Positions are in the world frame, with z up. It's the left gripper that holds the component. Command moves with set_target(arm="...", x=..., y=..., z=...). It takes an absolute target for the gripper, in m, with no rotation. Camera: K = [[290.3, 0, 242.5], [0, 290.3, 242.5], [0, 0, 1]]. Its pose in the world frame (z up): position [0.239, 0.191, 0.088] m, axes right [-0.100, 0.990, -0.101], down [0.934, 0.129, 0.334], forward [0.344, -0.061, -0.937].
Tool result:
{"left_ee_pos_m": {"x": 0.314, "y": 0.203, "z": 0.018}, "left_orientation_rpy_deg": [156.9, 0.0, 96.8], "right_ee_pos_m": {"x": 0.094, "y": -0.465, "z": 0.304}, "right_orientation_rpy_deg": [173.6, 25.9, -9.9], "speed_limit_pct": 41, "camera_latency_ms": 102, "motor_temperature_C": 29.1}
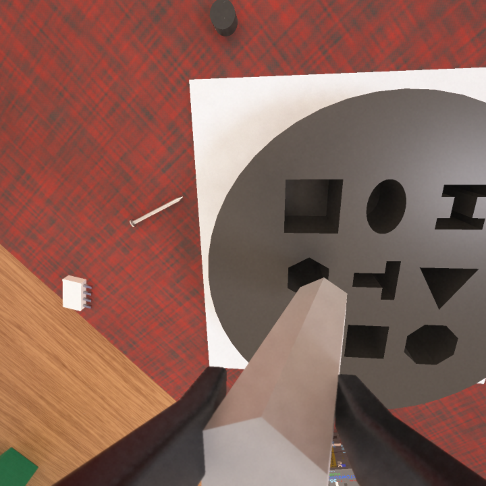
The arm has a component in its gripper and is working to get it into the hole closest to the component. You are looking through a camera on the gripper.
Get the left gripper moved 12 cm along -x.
set_target(arm="left", x=0.194, y=0.203, z=0.018)
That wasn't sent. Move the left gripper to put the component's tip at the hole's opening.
set_target(arm="left", x=0.313, y=0.198, z=-0.012)
